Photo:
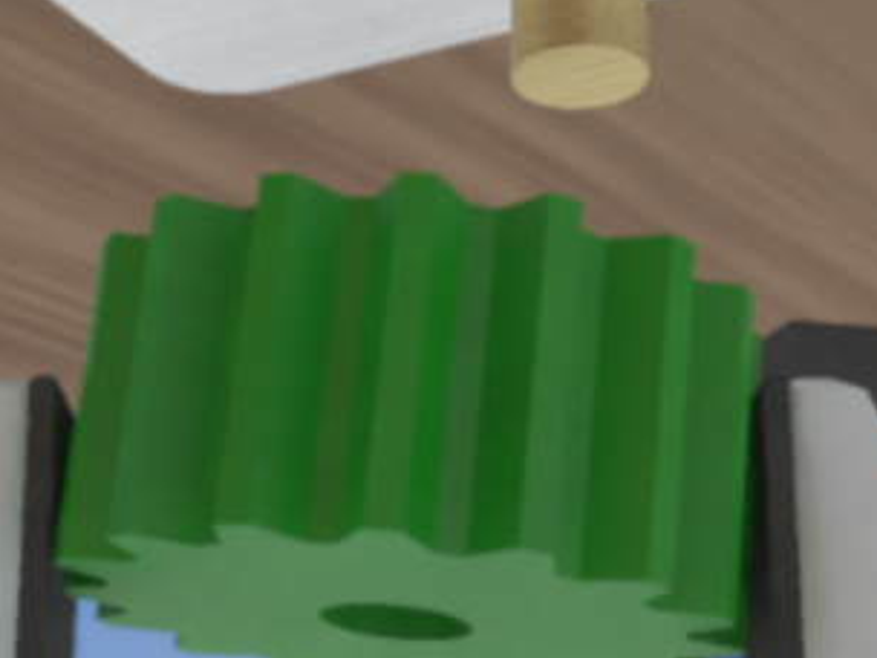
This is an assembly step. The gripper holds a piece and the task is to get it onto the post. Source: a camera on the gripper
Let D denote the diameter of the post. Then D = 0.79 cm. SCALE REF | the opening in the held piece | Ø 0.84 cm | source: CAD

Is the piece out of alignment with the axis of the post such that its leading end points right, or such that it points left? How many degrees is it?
6° right

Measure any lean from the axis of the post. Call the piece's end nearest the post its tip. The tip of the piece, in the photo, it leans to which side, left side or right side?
right

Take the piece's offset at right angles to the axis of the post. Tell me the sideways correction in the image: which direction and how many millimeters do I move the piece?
Right, 8.8 mm

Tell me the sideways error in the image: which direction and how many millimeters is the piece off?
Left, 8.8 mm

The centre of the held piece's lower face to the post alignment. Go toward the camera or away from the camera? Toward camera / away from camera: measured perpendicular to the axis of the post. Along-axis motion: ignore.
Toward

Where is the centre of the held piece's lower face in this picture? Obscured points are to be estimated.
(428, 312)

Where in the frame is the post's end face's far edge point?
(578, 108)

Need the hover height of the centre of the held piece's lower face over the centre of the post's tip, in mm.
13.6

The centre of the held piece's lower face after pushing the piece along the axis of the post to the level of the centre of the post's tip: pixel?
(427, 94)

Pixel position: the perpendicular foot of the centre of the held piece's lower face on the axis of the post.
(585, 298)

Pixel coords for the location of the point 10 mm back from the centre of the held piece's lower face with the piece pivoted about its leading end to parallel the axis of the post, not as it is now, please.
(428, 482)
